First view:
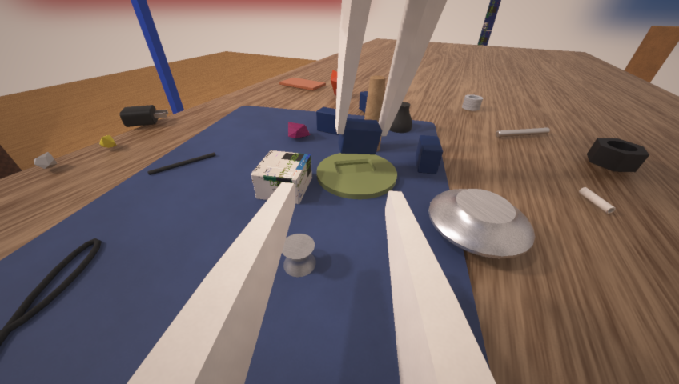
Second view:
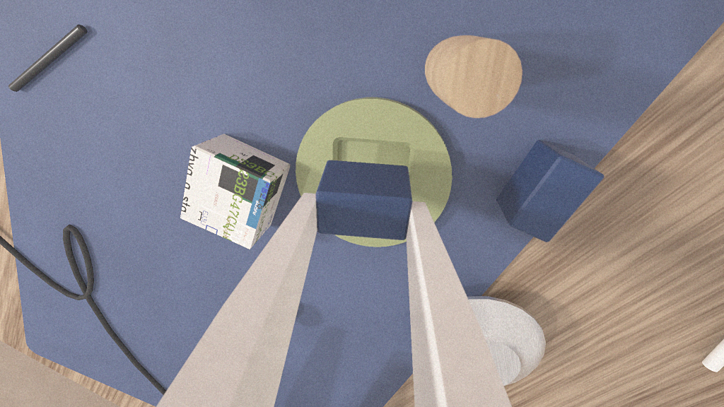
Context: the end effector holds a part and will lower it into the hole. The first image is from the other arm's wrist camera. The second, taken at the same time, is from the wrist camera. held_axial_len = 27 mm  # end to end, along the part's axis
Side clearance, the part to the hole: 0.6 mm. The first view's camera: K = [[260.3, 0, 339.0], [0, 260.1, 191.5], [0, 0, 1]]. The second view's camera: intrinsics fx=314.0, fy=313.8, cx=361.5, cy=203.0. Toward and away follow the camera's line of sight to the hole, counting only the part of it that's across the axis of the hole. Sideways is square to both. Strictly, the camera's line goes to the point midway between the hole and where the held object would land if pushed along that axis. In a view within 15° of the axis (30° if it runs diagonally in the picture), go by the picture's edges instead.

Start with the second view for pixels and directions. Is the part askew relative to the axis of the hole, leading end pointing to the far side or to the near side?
Near side
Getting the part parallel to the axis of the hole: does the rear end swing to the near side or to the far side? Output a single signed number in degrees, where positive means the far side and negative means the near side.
-6
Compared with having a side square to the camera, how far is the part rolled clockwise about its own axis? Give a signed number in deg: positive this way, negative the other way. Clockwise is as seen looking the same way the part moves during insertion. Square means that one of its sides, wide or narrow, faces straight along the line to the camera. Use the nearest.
-2
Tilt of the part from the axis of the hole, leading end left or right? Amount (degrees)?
Left, 8°
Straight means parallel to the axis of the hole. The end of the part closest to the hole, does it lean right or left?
It leans left.
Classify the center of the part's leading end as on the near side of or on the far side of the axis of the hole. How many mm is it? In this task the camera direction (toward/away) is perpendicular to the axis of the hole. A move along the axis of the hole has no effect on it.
Far side, 1.1 mm
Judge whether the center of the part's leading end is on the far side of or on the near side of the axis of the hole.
Far side
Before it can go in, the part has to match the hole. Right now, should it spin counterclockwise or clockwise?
counterclockwise
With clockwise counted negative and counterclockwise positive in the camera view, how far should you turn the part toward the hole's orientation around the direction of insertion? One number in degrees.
+2°
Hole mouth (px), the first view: (354, 166)
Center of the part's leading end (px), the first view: (356, 148)
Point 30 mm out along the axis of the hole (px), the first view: (356, 138)
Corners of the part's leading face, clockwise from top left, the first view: (338, 143), (370, 144), (374, 154), (341, 153)
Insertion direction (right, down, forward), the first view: [-0.01, 0.80, 0.60]
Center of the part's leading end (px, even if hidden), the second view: (366, 181)
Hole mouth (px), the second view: (371, 164)
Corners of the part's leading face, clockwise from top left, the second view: (329, 161), (405, 166), (400, 201), (329, 195)
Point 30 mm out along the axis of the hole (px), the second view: (361, 188)
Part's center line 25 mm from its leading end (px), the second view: (362, 215)
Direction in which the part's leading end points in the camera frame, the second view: [0.06, -0.56, 0.83]
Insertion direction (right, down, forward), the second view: [0.16, -0.43, 0.89]
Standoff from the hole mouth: 19.9 mm
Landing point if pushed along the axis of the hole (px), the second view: (372, 167)
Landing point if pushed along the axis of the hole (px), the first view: (355, 166)
